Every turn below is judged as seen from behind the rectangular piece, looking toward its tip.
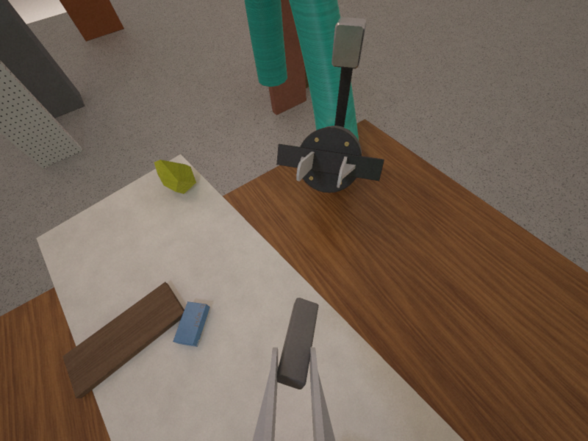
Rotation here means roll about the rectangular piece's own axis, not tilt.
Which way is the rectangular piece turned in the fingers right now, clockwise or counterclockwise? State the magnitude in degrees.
clockwise, 14.5°
